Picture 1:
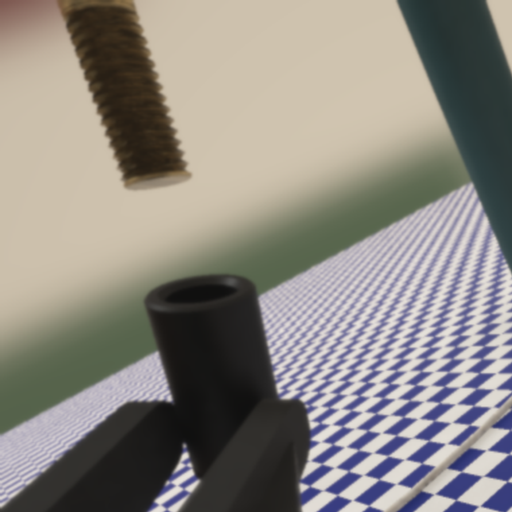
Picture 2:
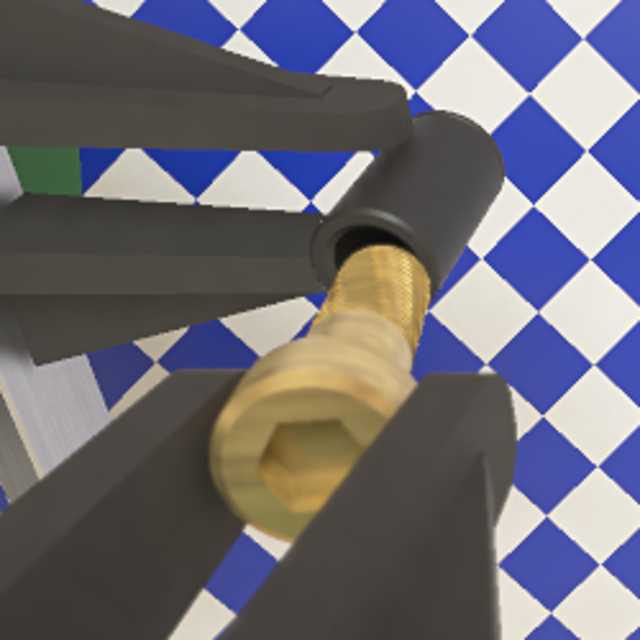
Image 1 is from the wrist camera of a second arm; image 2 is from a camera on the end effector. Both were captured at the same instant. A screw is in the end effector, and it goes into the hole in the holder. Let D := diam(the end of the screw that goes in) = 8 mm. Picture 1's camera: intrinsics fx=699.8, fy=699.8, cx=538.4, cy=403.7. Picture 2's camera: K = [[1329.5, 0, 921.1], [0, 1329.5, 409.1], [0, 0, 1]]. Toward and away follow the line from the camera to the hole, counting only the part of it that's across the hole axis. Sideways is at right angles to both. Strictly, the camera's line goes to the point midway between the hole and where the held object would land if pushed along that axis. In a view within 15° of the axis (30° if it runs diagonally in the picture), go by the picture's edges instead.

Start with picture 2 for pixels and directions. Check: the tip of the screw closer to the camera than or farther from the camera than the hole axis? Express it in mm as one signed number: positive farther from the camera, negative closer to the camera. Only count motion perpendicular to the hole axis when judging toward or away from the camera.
-7.3
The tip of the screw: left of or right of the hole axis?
Right
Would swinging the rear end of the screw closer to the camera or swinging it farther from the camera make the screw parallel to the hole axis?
Farther
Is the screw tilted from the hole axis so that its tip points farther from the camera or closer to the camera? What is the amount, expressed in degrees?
19 degrees farther
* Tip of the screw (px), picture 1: (159, 183)
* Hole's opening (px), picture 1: (200, 289)
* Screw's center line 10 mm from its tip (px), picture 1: (129, 96)
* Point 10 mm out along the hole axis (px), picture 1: (180, 207)
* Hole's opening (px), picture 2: (373, 267)
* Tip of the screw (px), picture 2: (385, 286)
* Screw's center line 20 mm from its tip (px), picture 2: (355, 361)
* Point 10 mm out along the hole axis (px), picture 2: (335, 320)
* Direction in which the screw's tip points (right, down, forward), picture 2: [-0.25, -0.37, 0.89]
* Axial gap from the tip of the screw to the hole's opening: 11.5 mm
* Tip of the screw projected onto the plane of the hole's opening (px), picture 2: (425, 227)
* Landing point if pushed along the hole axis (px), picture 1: (182, 274)
